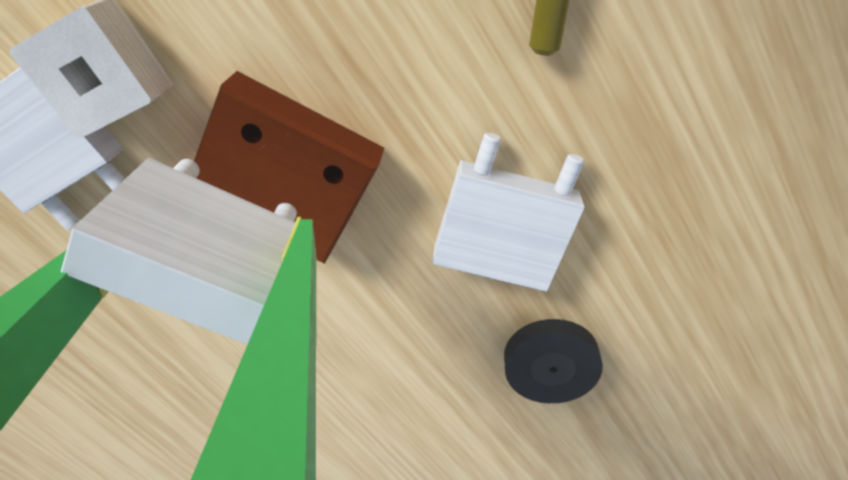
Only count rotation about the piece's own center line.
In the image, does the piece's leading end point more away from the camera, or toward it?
away
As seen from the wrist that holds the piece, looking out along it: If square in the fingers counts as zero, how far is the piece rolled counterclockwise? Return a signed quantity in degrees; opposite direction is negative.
-28
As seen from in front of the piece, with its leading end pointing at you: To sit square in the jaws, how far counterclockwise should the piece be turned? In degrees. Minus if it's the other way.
-28
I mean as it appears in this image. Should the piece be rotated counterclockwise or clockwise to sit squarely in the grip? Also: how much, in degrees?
counterclockwise, 28 degrees
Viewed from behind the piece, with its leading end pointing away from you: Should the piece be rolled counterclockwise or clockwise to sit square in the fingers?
counterclockwise
